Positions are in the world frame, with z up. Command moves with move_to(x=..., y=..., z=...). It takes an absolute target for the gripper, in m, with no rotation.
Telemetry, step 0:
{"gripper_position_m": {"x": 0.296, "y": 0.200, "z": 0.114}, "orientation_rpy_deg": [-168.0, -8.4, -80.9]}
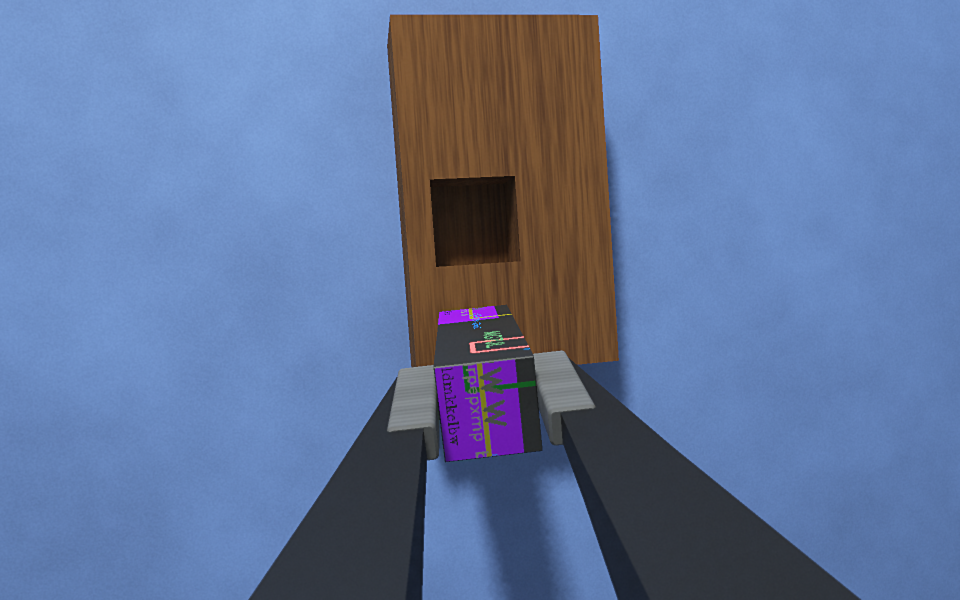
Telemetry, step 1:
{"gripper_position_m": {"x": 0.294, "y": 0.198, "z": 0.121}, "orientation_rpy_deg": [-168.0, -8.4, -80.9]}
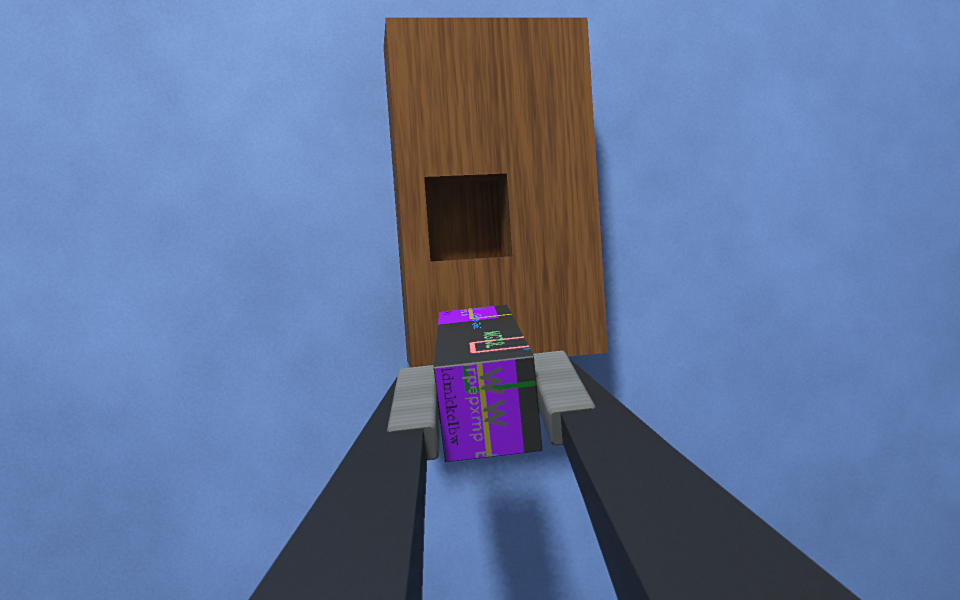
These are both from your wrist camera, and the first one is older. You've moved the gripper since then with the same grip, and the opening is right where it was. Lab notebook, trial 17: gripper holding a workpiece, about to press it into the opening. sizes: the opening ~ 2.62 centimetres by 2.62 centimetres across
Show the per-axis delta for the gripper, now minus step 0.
{"x": -0.002, "y": -0.002, "z": 0.007}
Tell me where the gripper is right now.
{"x": 0.294, "y": 0.198, "z": 0.121}
